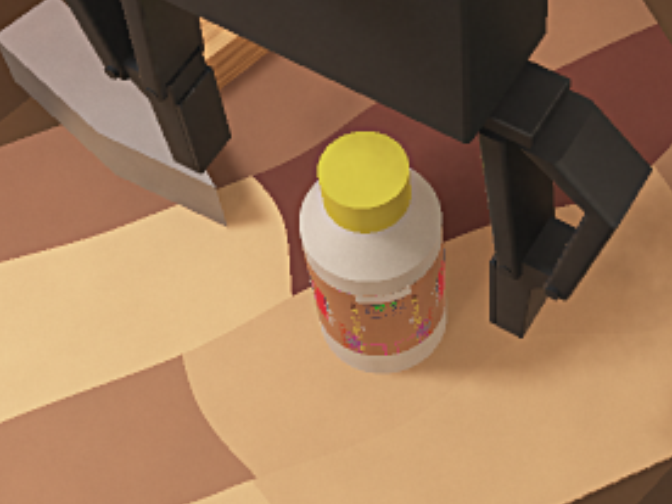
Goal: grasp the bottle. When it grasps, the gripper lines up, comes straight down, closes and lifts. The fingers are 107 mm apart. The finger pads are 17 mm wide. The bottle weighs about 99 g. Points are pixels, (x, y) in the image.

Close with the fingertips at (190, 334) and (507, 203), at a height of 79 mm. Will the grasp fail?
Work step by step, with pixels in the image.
Way in: clear.
The fingers overlap it by 21 mm from their tips.
They meet a corner or a slope.
That's too steep for friction to hold.
Answer: Yes
